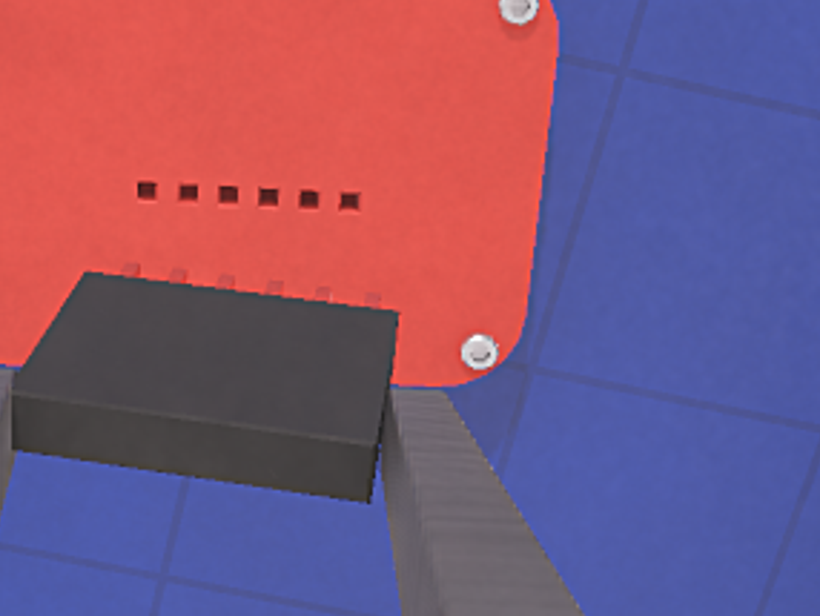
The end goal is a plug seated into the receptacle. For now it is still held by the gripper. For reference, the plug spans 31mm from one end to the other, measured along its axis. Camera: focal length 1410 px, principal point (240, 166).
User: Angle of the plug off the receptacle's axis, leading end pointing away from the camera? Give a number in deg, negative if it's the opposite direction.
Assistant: -5

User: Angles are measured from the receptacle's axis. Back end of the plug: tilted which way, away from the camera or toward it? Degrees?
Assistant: Away from the camera, 5°

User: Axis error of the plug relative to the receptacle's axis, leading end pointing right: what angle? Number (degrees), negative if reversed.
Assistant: 11

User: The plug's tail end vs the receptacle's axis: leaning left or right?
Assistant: left

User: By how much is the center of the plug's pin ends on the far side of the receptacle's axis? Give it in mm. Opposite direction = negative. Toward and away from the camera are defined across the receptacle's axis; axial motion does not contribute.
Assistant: 0.0

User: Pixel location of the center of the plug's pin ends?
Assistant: (251, 283)

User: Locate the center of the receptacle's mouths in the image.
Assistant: (249, 197)

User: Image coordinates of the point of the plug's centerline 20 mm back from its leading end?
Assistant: (212, 381)

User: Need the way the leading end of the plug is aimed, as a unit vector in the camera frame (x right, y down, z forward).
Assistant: [0.18, -0.37, 0.91]

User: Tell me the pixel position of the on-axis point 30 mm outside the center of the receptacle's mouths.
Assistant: (251, 283)

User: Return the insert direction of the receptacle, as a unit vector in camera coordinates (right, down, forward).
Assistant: [0.00, -0.28, 0.96]

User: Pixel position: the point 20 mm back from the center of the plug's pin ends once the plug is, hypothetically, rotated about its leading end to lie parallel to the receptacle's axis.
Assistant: (253, 363)

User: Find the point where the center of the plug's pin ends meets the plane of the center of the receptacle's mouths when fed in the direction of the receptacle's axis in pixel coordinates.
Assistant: (249, 197)
